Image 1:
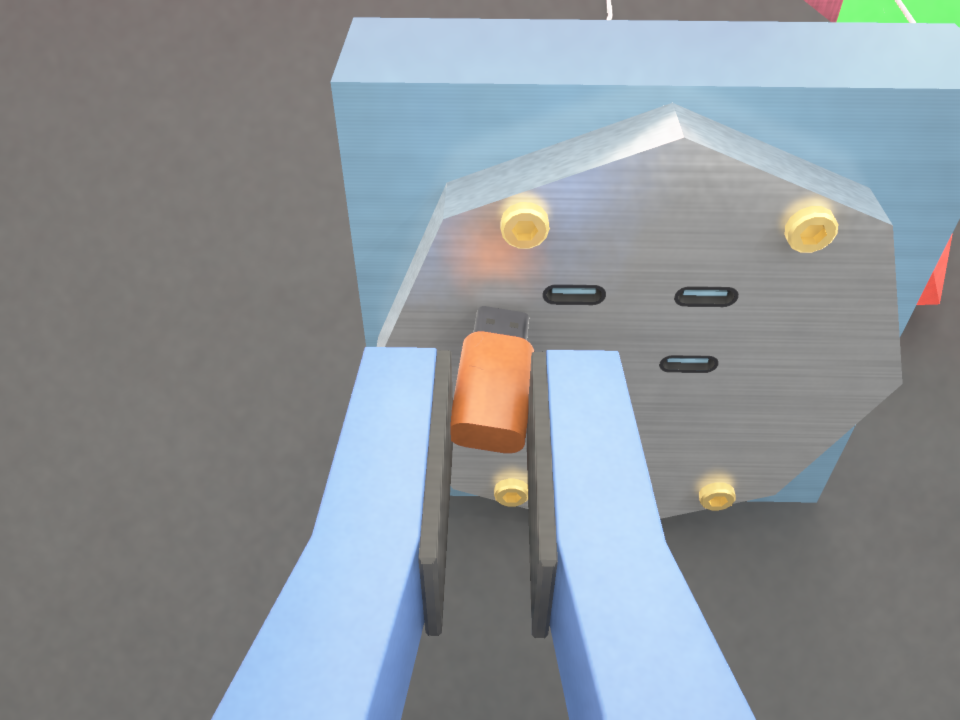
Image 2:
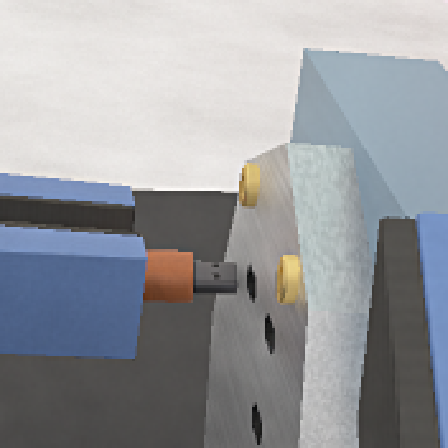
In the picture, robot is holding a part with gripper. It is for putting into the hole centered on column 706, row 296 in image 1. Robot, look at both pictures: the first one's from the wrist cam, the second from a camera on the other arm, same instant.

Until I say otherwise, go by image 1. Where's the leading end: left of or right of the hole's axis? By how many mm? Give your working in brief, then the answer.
Leading end at (503, 313), hole at (706, 296)
Gap along the axis ≈ 0.5 mm
Pushed straight in, it lands at (503, 311)
Its miss has a component of 203.0 px left
Scale that way ≈ 6.5 px/mm
Offset = 203.0 / 6.5 = 31.2 mm
=> left, 31.2 mm

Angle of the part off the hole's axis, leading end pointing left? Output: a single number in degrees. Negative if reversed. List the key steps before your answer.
Leading end at (503, 313)
20 mm back along its center line: (489, 414)
If it were straight, that would be at (503, 407)
The difference has a component of 15.5 px left
At about 7.07 px/mm, that's 15.5 / 7.07 = 2.2 mm
Its back end leans asin(2.2 / 20) = 6° that way, so its leading end points right
=> -6

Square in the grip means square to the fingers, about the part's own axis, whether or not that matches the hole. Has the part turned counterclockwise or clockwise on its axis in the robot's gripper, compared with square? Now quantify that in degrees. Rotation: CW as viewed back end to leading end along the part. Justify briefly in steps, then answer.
Across its leading end, its midline runs from (477, 309) to (529, 317)
Square in the fingers, that would run from (477, 311) to (529, 315)
So it's rolled about 6° clockwise
=> clockwise, 6 degrees

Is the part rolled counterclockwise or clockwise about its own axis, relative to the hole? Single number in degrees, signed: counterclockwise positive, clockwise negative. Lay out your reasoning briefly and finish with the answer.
Across its leading end, its midline runs from (477, 309) to (529, 317)
Matched to the hole, that would run from (477, 311) to (529, 315)
So it's rolled about 7° clockwise
=> -7

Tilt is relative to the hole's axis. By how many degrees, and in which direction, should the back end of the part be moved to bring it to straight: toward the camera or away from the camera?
4°, toward the camera

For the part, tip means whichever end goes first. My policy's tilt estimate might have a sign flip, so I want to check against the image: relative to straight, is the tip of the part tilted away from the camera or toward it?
The tip is tilted toward the camera.
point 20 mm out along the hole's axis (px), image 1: (733, 390)
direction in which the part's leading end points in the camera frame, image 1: [0.12, -0.75, 0.65]
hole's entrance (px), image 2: (269, 333)
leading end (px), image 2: (236, 278)
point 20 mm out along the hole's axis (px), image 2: (133, 324)
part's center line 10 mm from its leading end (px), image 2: (174, 276)
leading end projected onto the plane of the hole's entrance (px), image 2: (239, 278)

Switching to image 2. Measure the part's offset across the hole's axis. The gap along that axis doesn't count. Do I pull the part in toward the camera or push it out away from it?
Pull it in toward the camera, 30.3 mm.
